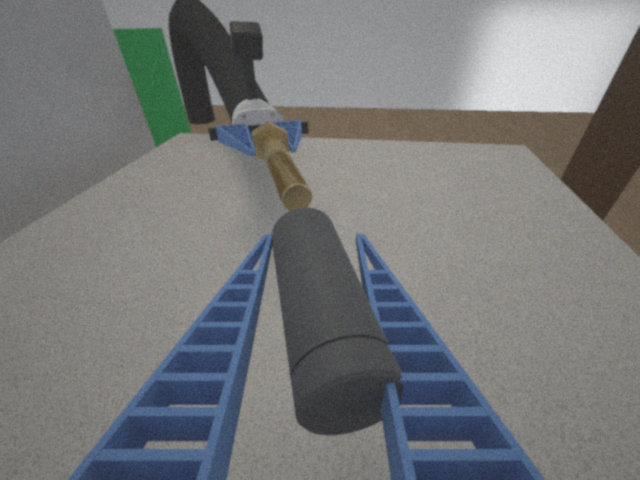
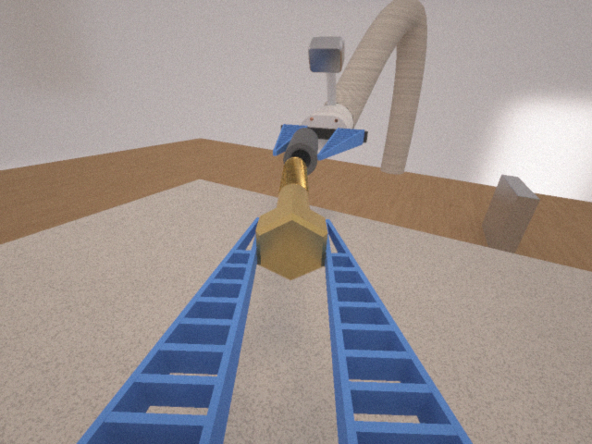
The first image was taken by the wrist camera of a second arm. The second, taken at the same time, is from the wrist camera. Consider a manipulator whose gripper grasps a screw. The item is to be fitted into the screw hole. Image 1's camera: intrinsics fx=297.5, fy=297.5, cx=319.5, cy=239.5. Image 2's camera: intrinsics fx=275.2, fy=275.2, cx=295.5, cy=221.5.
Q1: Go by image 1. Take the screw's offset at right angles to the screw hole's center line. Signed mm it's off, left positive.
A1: -3 mm
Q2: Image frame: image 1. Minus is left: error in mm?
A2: 3 mm
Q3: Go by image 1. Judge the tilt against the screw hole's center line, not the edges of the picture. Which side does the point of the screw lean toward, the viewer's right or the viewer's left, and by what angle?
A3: The viewer's right, 4°
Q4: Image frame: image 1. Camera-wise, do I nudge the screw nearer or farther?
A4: farther
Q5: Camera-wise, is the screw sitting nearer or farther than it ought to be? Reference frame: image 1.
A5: nearer
